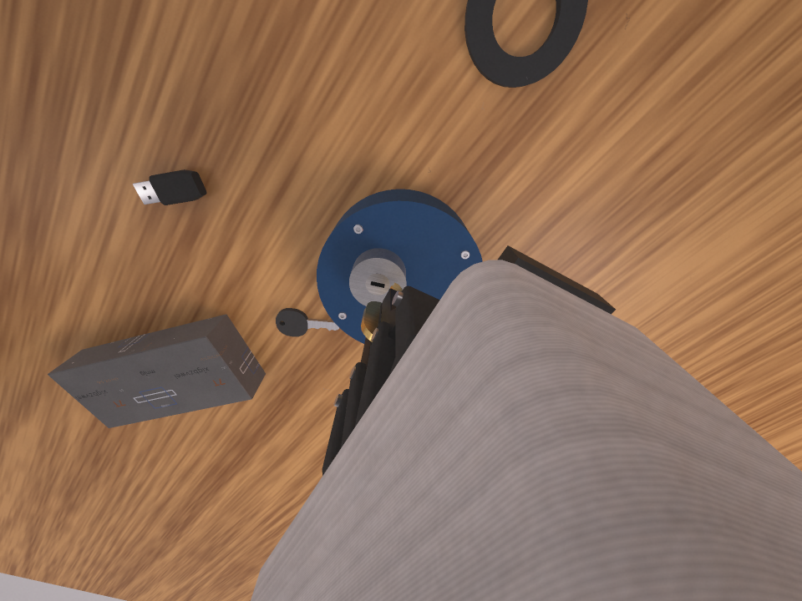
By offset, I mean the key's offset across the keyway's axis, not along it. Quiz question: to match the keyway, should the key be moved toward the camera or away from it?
Away from it
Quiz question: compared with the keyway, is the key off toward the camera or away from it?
Toward it
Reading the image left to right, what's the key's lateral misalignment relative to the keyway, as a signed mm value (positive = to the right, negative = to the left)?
+9 mm
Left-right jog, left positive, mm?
9 mm
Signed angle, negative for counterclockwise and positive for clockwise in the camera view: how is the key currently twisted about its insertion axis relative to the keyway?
13°
